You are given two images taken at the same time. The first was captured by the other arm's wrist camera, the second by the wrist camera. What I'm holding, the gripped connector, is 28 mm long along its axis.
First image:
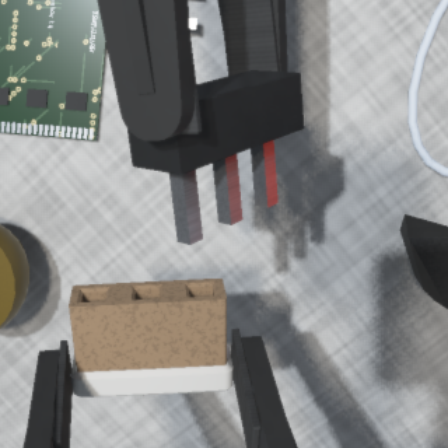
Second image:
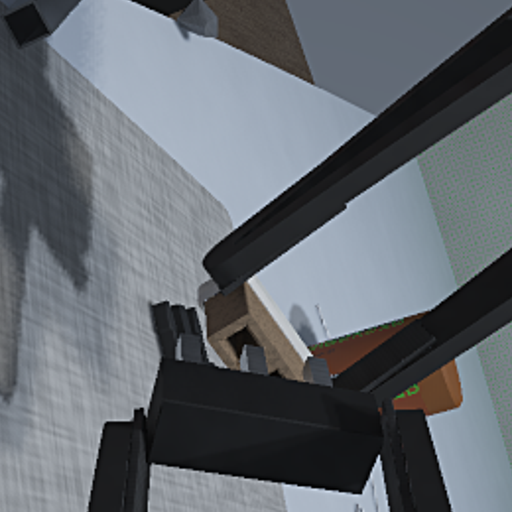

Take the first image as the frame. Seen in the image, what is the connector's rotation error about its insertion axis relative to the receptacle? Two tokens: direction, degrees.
anticlockwise 42.9

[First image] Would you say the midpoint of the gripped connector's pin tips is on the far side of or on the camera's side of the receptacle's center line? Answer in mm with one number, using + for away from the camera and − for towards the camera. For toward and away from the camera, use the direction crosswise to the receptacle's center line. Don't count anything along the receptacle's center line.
-4

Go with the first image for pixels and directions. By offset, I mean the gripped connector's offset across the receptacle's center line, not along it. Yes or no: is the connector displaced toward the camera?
Yes

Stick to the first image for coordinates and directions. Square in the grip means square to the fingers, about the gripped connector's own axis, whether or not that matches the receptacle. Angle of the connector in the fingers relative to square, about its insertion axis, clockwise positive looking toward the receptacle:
+17.4°

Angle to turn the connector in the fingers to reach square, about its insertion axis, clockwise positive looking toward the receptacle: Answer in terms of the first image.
-17.4°

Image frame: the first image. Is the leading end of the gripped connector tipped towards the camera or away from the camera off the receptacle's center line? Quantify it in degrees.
1.7 deg towards

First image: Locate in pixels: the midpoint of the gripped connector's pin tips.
[230, 221]

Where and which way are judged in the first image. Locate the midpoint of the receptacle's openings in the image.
[147, 292]

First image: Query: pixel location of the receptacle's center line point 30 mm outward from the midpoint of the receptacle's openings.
[139, 162]

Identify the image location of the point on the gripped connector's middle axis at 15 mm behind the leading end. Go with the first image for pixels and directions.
[224, 151]

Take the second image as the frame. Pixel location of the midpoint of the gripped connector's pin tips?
[251, 354]

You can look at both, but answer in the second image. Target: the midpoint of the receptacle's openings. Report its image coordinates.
[272, 386]

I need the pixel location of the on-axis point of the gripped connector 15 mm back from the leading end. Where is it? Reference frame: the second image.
[259, 402]

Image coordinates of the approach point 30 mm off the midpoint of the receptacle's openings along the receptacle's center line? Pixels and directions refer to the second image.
[287, 470]

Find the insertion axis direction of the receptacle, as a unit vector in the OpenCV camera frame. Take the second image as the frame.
[-0.09, -0.50, 0.86]

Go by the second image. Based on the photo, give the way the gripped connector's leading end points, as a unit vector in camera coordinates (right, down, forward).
[-0.10, -0.57, 0.81]

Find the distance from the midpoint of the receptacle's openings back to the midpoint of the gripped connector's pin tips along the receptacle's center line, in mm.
18

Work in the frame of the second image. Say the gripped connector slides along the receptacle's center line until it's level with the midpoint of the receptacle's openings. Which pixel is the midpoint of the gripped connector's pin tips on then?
[245, 311]

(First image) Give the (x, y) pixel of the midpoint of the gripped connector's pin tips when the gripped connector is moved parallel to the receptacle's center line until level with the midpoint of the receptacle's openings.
[230, 298]
